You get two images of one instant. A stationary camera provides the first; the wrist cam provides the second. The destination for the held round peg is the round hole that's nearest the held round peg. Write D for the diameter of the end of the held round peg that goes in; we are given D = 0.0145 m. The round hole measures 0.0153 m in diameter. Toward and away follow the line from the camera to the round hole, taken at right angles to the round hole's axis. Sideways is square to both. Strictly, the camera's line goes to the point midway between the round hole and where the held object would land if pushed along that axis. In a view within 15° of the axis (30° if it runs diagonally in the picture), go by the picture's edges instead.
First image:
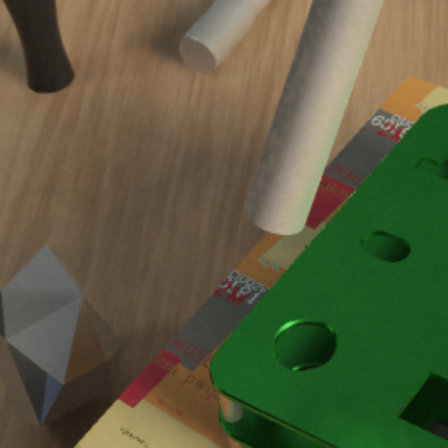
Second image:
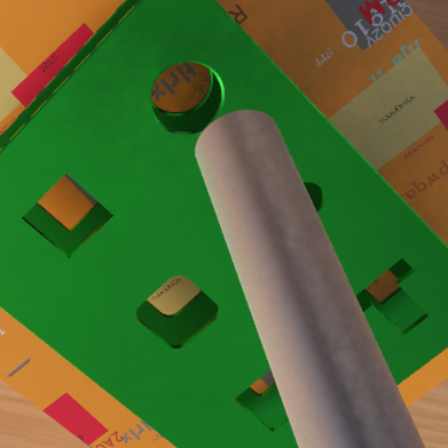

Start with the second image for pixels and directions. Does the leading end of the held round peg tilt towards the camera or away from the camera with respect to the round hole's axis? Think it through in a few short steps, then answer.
Leading end at (236, 143)
50 mm back along its center line: (337, 391)
If it were straight, that would be at (312, 267)
The difference has a component of 144.6 px away from the camera
At about 6.75 px/mm, that's 144.6 / 6.75 = 21.4 mm
Its tail end leans asin(21.4 / 50) = 25° that way, so its leading end points towards the camera
Answer: Towards

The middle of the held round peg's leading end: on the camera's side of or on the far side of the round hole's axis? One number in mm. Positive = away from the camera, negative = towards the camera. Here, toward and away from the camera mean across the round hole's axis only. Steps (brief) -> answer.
The second image: leading end at (236, 143), round hole at (186, 98)
The first image: leading end at (274, 215), round hole at (304, 344)
Let g be the gap along the axis, d the offset away from the second image's camera, and s the offset to the right in the second image
s ≈ 4.0 mm
In the second image it looks 10.8 mm out along the axis: 0.27 g + 0.96 d - 0.04 s = 10.8
In the first image it looks 29.4 mm out along the axis: 0.66 g + 0.42 d + 0.62 s = 29.4
Solving: g = 40.8 mm, d = -0.1 mm
Answer: -0.1
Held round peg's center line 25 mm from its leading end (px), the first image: (305, 123)
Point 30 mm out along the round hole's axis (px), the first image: (290, 257)
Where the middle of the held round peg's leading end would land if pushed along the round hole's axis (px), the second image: (203, 88)
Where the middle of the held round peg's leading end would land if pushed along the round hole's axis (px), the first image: (293, 335)

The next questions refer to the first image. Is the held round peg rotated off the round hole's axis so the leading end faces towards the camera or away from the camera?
Towards

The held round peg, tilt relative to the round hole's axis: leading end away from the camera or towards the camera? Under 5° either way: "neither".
Towards
